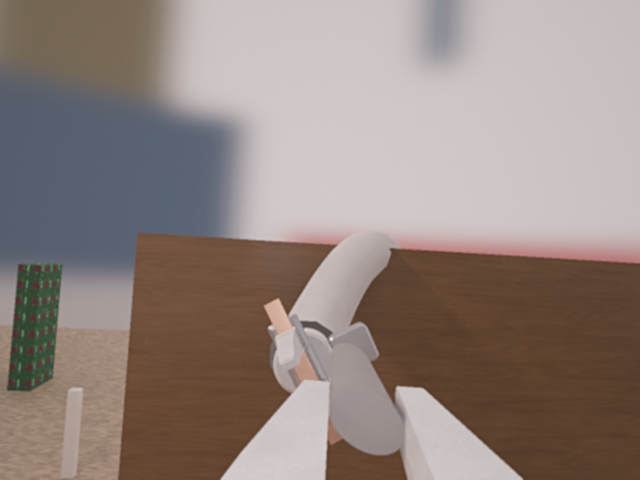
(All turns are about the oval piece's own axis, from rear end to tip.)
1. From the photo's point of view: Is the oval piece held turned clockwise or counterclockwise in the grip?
Clockwise
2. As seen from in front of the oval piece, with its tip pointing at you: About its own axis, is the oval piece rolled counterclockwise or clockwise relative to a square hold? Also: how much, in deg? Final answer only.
Counterclockwise, 30 degrees
